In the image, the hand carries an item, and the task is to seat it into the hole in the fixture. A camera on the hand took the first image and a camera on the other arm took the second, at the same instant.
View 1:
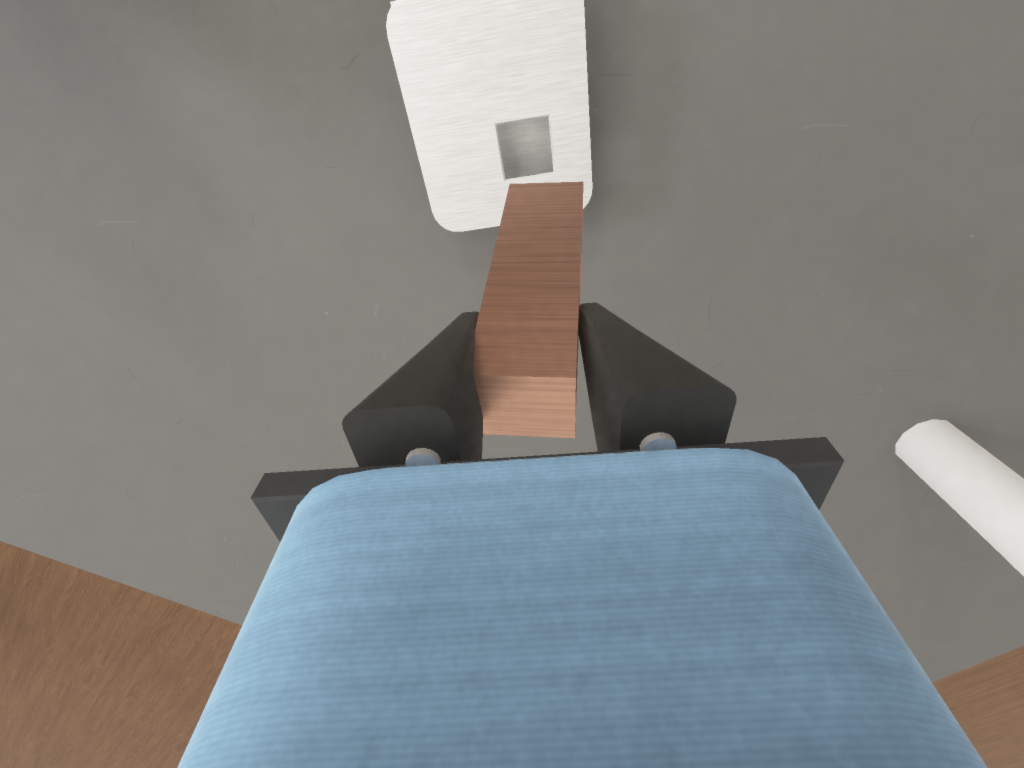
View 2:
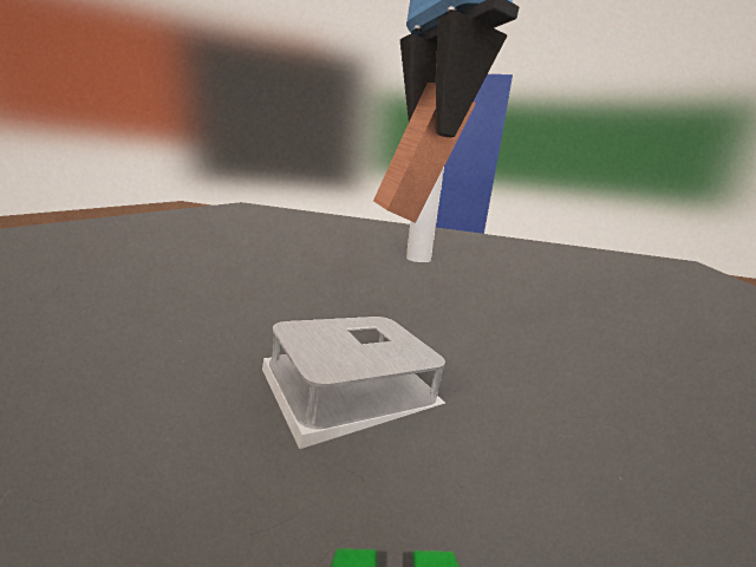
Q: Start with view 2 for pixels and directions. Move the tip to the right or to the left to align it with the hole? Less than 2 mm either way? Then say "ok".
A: Left

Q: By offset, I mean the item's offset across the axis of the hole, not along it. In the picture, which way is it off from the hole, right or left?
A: right
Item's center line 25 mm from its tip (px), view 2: (410, 176)
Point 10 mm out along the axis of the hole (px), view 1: (526, 153)
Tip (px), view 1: (547, 216)
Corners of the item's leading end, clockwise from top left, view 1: (509, 183), (583, 181), (582, 245), (516, 246)
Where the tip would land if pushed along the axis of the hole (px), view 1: (535, 160)

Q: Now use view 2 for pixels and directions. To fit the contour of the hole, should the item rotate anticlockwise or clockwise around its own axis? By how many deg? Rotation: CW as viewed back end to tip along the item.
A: 4 degrees anticlockwise

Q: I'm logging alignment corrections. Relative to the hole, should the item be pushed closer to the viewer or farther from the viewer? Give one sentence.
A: It should be pushed closer to the viewer.

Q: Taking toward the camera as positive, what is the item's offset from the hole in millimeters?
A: -6 mm
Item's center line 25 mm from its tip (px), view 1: (541, 262)
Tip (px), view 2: (393, 211)

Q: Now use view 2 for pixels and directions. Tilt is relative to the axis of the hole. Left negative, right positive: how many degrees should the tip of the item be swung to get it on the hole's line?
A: 16°

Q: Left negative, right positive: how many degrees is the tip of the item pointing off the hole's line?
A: -16°
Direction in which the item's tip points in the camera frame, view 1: [0.11, -0.78, 0.62]
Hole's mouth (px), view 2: (369, 334)
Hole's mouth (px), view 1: (526, 149)
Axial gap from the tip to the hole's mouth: 88 mm
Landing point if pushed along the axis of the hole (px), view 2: (373, 331)

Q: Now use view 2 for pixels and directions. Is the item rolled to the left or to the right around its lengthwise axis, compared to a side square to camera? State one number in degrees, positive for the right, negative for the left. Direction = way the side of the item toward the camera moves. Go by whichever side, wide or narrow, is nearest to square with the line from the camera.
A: +30
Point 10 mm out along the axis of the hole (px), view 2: (371, 321)

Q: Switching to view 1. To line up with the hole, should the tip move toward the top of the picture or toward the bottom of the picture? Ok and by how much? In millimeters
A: 5 mm up

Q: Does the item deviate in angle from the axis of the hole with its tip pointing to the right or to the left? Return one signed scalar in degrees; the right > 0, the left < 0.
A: +7

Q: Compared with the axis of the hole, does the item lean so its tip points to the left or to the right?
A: Right
